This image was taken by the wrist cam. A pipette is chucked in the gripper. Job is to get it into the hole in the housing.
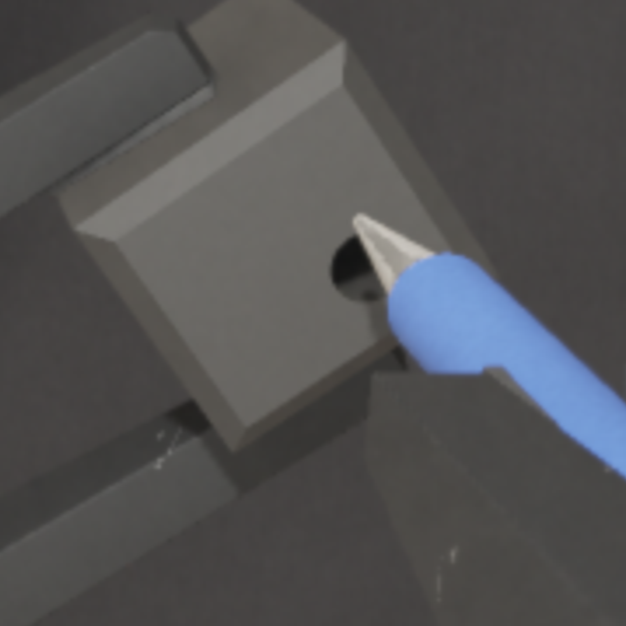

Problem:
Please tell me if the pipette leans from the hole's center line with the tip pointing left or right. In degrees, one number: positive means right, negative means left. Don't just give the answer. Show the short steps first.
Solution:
Tip at [360, 221]
30 mm back along its center line: [472, 338]
If it were straight, that would be at [467, 332]
The difference has a component of 5.5 px right
At about 14.88 px/mm, that's 5.5 / 14.88 = 0.4 mm
Its rear end leans asin(0.4 / 30) = 1° that way, so its tip points left
=> -1

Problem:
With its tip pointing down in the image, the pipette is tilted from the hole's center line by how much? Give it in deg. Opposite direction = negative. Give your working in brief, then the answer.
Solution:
Tip at [360, 221]
30 mm back along its center line: [472, 338]
If it were straight, that would be at [467, 332]
The difference has a component of 5.5 px down in the image
At about 14.3 px/mm, that's 5.5 / 14.3 = 0.4 mm
Its rear end leans asin(0.4 / 30) = 1° that way, so its tip points up in the image
=> -1

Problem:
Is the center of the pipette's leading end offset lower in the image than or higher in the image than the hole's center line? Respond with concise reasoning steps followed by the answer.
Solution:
Tip at [360, 221], hole at [367, 267]
Gap along the axis ≈ 8.9 mm
Pushed straight in, it lands at [334, 194]
Its miss has a component of 73.1 px up in the image
Scale that way ≈ 11.69 px/mm
Offset = 73.1 / 11.69 = 6.3 mm
=> Higher

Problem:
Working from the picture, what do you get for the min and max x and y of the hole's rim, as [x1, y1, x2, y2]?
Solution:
[330, 232, 403, 302]

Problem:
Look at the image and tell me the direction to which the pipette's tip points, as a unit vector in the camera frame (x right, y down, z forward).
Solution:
[0.00, -0.37, 0.93]

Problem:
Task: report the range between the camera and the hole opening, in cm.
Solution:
20.1 cm
